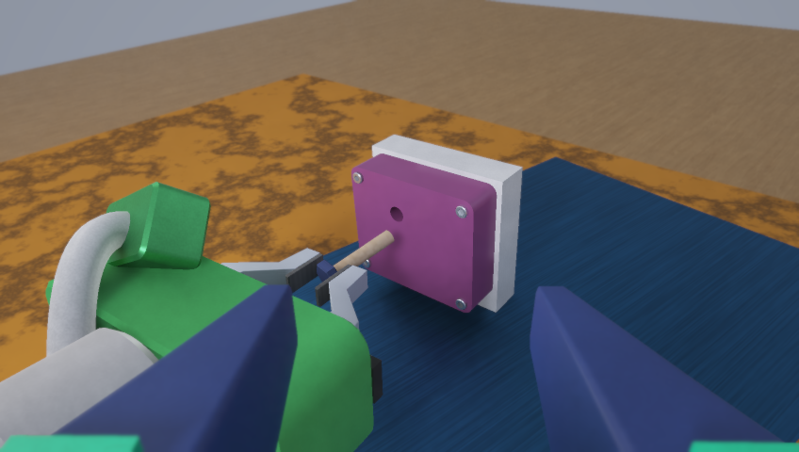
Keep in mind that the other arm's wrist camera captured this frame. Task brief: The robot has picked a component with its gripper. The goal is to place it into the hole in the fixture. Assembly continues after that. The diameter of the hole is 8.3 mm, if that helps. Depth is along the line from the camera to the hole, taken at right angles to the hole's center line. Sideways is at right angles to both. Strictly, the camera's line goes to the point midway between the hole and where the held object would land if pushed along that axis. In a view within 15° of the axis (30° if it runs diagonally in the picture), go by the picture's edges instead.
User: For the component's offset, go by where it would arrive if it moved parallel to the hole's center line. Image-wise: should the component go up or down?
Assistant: Up

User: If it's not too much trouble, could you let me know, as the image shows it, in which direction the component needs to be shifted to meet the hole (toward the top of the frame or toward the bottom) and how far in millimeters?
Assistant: Toward the top of the frame, 7.0 mm

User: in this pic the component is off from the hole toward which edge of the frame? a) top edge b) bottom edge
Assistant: b

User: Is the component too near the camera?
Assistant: No

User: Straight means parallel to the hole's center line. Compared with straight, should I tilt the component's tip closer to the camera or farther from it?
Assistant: Farther from the camera.

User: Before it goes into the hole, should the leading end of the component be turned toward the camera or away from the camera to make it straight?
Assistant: away
